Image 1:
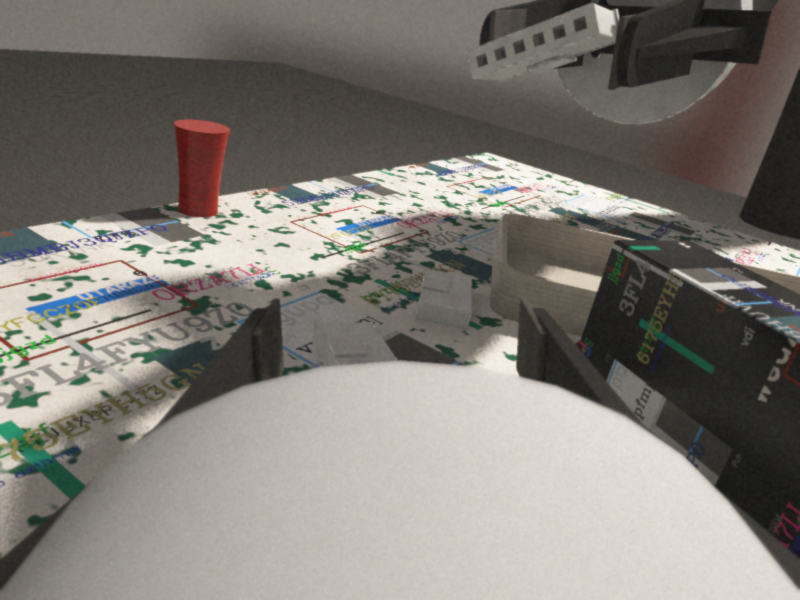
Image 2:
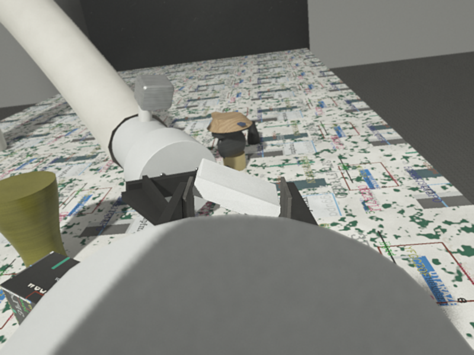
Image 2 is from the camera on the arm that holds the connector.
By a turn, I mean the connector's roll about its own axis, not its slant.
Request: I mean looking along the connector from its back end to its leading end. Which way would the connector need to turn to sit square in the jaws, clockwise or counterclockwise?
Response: counterclockwise

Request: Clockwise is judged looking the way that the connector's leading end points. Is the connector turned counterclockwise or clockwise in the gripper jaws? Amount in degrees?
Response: 22 degrees clockwise

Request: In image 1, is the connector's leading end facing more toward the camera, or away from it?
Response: toward

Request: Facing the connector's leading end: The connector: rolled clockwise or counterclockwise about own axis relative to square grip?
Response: counterclockwise

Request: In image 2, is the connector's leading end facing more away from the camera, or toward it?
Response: away
